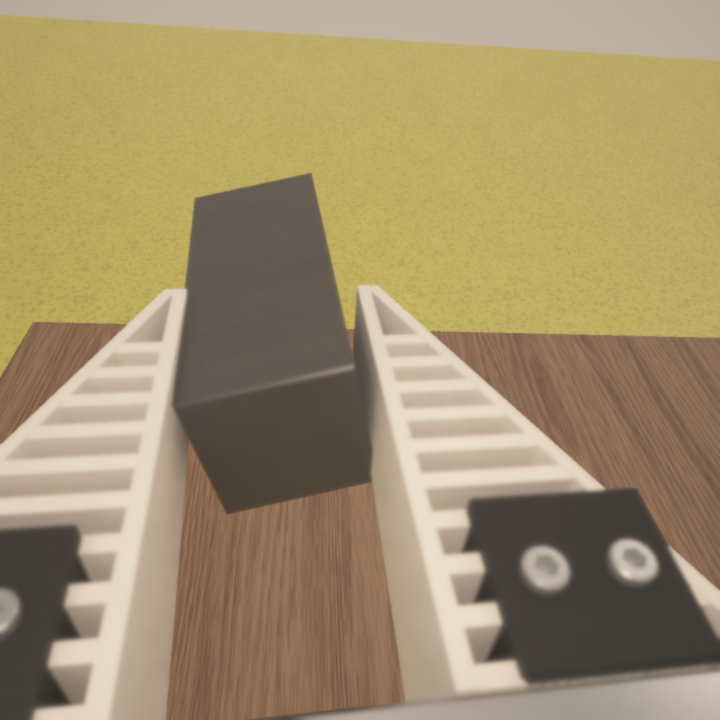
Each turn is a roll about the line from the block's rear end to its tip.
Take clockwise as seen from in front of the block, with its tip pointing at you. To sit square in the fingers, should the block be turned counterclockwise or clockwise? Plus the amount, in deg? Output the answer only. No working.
counterclockwise, 12 deg
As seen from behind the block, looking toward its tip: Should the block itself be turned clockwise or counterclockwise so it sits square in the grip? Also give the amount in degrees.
clockwise, 12 deg
